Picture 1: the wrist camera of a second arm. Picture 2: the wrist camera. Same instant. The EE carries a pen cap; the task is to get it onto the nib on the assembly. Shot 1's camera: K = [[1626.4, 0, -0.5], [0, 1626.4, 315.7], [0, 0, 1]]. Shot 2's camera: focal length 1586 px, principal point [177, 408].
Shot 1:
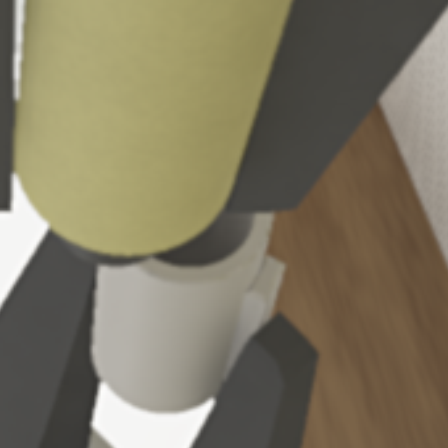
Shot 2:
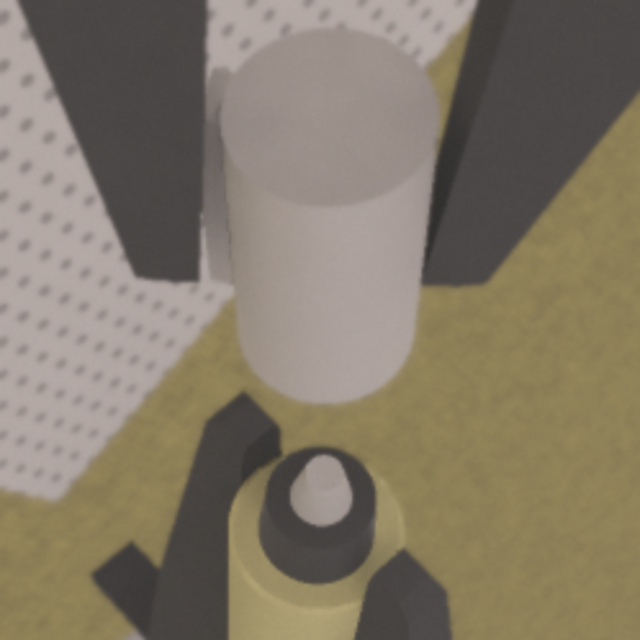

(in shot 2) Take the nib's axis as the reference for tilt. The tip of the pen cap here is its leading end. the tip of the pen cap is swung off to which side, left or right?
right
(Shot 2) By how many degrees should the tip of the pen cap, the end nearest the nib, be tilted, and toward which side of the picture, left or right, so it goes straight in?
3° to the left
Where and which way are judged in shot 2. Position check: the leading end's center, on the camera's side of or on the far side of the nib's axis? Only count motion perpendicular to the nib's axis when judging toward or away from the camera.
far side
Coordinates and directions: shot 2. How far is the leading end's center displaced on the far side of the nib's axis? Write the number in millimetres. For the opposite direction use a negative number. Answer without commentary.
+12.9
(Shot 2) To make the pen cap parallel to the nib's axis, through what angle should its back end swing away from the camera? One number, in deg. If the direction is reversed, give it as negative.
-1
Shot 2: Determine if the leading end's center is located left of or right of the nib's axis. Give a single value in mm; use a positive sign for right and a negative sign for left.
-1.9
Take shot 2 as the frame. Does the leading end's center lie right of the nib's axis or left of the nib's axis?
left
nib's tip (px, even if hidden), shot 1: [107, 243]
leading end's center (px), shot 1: [188, 208]
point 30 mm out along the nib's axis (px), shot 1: [84, 360]
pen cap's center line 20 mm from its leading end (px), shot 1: [173, 291]
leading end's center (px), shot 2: [325, 326]
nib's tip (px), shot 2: [324, 473]
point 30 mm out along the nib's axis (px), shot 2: [343, 343]
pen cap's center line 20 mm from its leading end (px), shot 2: [327, 222]
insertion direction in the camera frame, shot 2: [0.03, 0.42, 0.91]
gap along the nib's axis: 8.4 mm
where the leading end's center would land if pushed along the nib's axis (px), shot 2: [321, 362]
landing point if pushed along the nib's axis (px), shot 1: [198, 169]
